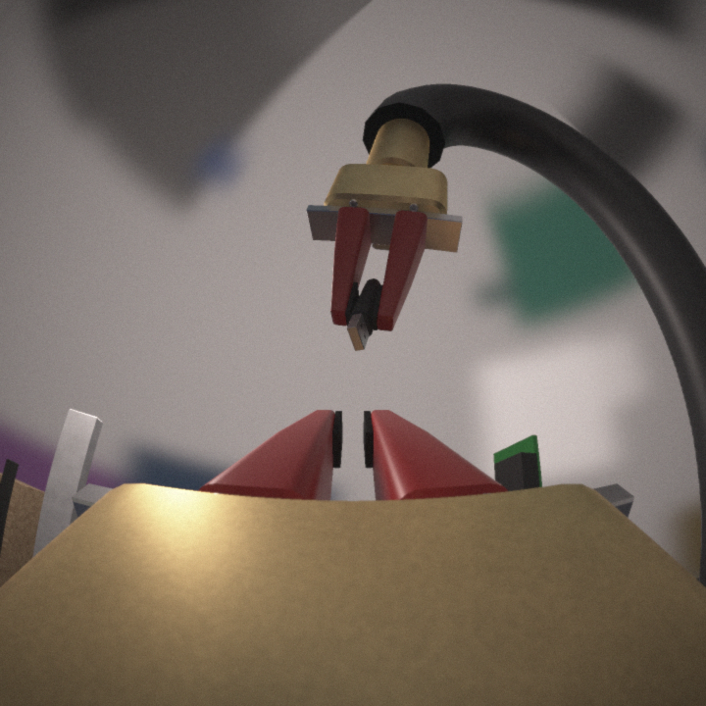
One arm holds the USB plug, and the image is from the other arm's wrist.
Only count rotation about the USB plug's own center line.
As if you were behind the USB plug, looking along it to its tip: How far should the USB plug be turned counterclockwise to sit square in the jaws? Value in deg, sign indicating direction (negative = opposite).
18
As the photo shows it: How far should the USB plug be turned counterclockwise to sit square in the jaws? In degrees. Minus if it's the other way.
-18
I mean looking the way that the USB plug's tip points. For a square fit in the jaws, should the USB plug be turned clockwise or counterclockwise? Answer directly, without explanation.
Counterclockwise
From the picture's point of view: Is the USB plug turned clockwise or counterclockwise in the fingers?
Counterclockwise
